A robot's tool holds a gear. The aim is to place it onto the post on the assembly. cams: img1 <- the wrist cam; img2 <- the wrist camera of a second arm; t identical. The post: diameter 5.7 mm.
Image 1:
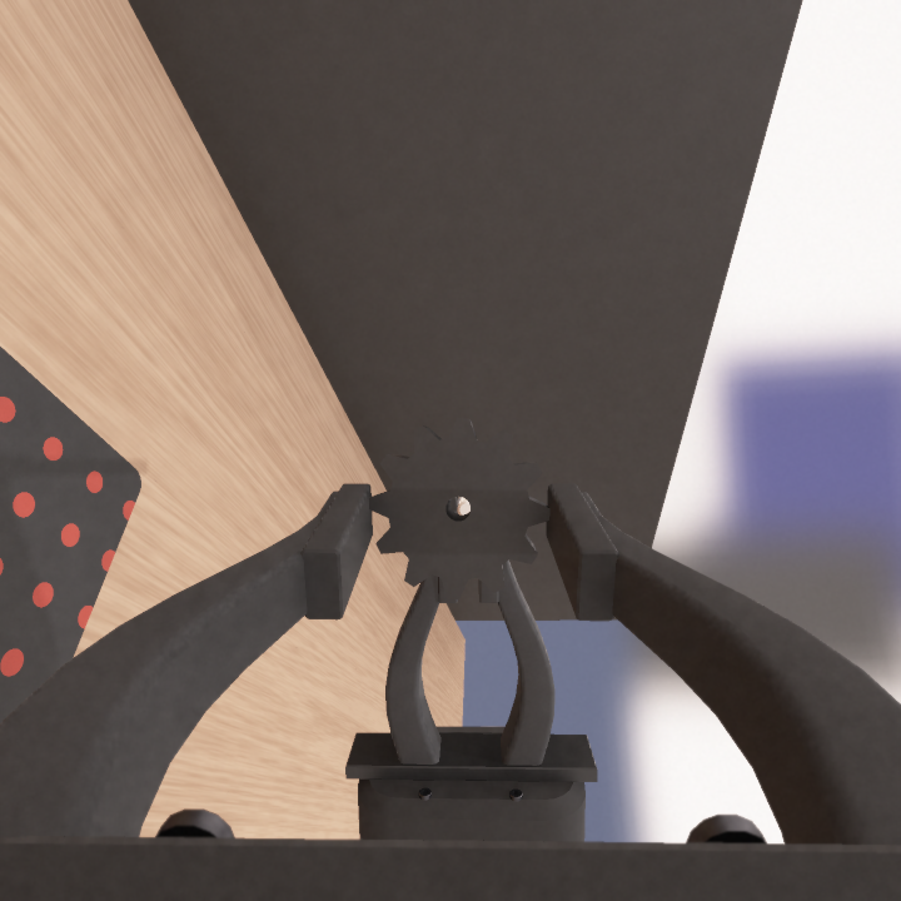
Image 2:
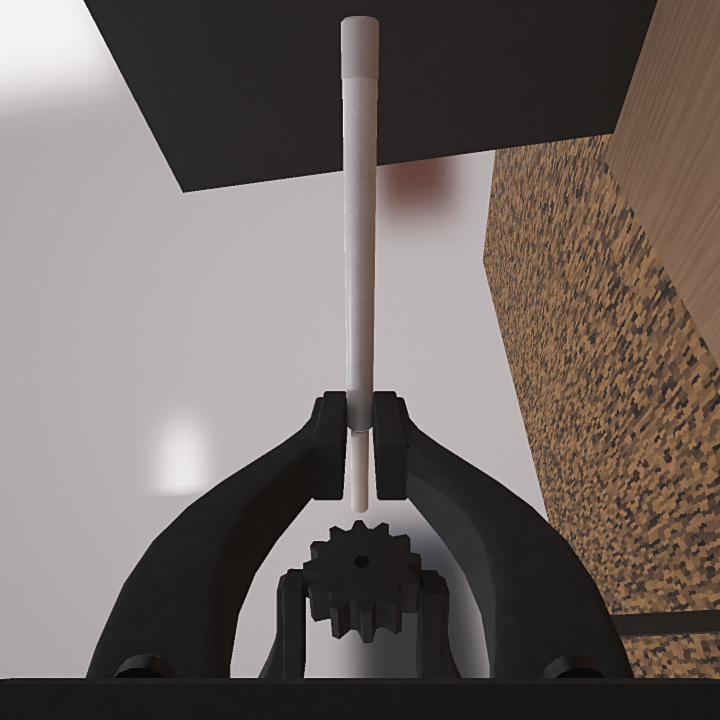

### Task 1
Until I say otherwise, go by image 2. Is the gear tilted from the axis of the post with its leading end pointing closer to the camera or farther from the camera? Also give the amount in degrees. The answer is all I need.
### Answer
1° farther

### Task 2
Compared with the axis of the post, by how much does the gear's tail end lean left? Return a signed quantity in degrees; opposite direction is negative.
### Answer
-2

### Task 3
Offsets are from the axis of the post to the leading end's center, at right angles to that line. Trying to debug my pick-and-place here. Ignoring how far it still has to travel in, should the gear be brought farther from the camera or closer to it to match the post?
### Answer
Closer

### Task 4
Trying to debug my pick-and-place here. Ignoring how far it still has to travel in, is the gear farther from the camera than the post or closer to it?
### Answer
Farther

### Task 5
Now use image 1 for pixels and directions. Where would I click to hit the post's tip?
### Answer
(466, 509)

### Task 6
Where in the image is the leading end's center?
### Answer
(461, 503)

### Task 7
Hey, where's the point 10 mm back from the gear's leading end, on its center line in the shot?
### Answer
(459, 507)

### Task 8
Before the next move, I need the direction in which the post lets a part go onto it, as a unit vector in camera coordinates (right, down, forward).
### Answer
[0.04, 0.02, 1.00]

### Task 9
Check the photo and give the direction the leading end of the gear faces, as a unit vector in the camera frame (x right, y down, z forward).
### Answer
[0.07, 0.00, 1.00]

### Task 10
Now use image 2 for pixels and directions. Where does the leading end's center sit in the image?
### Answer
(362, 561)

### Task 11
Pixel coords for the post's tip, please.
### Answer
(359, 508)

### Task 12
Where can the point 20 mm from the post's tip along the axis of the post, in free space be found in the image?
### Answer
(359, 552)

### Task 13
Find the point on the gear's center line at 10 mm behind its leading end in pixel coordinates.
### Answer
(363, 581)

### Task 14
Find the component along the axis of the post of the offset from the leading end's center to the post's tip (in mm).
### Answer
28.5

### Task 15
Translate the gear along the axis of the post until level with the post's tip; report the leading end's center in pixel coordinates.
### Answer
(362, 501)

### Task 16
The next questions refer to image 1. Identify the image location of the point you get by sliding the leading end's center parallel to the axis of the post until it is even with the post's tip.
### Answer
(463, 497)
